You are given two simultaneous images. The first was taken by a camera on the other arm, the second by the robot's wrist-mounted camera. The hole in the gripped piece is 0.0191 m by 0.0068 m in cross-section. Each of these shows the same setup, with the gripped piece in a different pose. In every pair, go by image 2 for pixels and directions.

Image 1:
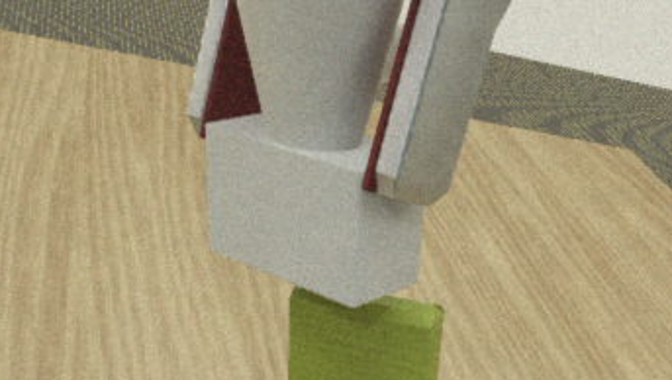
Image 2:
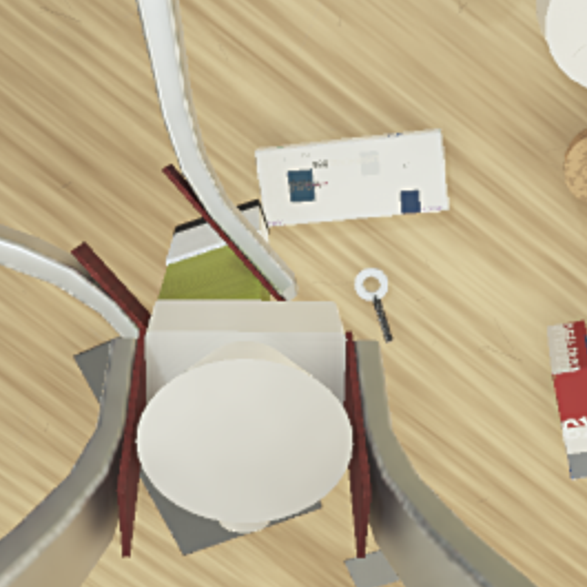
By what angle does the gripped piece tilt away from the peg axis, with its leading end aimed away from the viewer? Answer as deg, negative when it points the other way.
0
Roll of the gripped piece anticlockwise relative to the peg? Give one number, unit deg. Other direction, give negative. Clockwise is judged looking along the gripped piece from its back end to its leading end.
-19
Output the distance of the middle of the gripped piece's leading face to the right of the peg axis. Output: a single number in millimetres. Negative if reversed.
+5.1
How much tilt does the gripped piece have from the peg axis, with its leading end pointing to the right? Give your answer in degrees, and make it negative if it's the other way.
0
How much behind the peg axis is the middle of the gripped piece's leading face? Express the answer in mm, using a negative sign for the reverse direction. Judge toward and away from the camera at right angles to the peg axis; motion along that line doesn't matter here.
-4.4
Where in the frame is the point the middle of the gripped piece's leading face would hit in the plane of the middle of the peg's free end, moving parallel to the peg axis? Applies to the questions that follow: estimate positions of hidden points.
[245, 335]
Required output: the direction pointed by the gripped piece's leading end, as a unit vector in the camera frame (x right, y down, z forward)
[-0.02, -0.31, 0.95]
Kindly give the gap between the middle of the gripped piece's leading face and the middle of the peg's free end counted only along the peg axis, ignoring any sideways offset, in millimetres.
3.1 mm

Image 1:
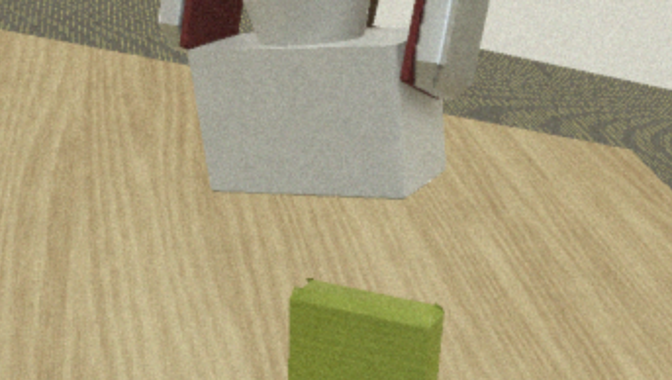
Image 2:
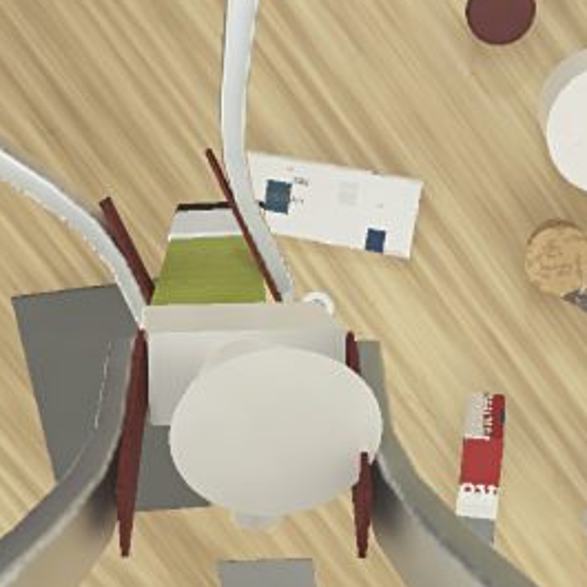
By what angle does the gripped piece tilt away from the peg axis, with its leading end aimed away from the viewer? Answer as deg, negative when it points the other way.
+3
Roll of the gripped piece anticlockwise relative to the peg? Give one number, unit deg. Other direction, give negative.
-3
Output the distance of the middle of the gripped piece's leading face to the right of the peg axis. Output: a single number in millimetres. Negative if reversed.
+3.6
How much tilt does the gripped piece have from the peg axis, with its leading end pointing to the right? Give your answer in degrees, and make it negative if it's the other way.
-8
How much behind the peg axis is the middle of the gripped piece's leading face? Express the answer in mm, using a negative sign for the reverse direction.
-3.8
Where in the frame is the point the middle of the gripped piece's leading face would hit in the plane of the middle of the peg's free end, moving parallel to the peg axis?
[233, 317]
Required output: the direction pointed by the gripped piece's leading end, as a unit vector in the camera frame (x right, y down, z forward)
[-0.17, -0.27, 0.95]
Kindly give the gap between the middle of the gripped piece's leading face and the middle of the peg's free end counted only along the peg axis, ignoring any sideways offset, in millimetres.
13.7 mm

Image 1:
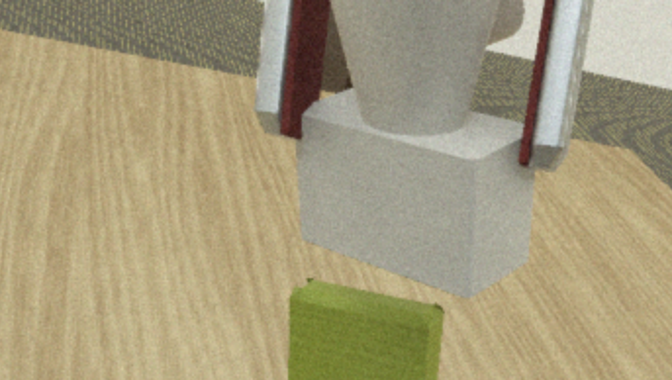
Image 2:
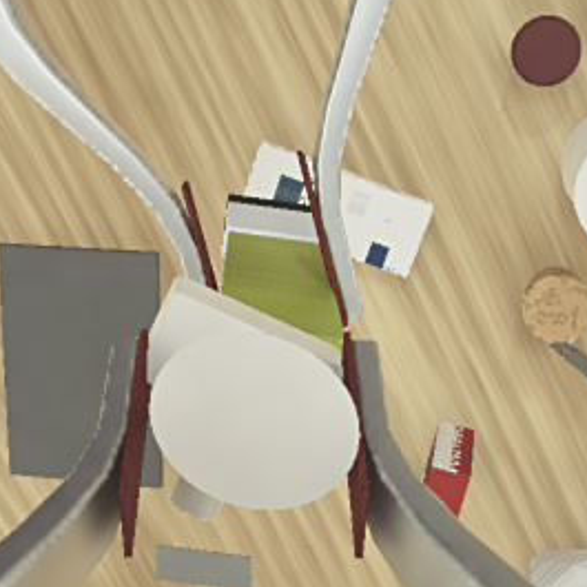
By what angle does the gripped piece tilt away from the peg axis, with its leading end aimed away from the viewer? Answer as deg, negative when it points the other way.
+6
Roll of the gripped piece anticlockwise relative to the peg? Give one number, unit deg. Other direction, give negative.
-18
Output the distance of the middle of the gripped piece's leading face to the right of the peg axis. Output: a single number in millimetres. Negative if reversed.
-5.3
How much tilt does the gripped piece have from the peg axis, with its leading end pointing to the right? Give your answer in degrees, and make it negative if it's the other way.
-3
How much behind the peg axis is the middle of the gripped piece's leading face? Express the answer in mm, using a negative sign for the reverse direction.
-2.7
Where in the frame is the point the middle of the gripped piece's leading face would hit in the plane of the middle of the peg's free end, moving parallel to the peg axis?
[241, 333]
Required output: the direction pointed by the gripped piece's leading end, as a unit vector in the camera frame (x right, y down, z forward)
[-0.07, -0.22, 0.97]
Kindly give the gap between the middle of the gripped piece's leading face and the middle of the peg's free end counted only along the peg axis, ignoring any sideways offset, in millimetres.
7.2 mm
